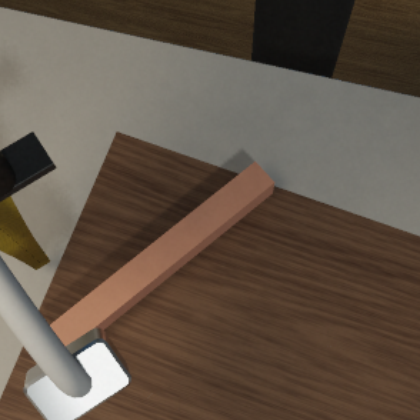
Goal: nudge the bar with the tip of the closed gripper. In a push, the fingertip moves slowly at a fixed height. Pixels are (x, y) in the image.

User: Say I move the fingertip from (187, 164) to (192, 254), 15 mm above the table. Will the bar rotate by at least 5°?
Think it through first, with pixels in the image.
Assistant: In the image, it goes mostly down.
The center of mass is at (164, 257).
The push's line passes right of the center of mass.
Pushing down, right of the center of mass, turns it clockwise.
Answer: Yes
